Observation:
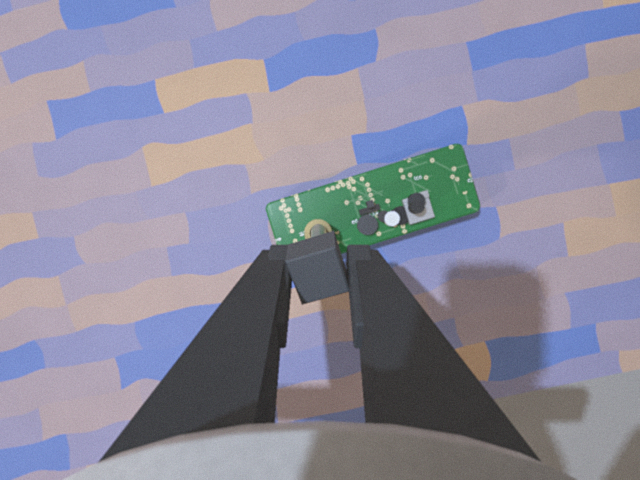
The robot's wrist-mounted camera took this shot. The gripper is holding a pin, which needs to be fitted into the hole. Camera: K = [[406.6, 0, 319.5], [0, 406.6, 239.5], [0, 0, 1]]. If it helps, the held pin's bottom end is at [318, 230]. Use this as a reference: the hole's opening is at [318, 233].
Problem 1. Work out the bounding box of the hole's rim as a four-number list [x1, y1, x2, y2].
[309, 224, 326, 241]
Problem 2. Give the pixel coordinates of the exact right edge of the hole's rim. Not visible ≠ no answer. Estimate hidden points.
[326, 233]
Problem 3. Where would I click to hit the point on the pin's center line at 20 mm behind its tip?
[318, 252]
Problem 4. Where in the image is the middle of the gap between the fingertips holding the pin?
[320, 255]
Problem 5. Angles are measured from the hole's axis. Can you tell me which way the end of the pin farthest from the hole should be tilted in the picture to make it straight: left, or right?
Left
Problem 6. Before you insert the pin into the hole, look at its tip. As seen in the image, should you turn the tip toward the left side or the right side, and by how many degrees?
The right side, 2 degrees
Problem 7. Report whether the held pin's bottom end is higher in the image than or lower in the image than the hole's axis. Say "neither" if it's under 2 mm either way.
neither
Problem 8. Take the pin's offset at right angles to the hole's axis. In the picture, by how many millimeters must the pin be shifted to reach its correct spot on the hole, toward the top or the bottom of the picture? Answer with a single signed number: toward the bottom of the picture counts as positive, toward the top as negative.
+0.9 mm
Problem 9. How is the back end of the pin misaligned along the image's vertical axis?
Tilted down
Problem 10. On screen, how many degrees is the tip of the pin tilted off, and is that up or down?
18°, up
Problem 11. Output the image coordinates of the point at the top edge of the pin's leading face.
[318, 224]
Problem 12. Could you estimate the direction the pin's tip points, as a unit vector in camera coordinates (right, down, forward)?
[0.00, -0.35, 0.94]
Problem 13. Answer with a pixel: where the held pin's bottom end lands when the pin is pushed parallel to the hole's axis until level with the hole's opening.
[318, 230]
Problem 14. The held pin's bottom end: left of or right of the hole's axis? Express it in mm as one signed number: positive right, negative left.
0.2
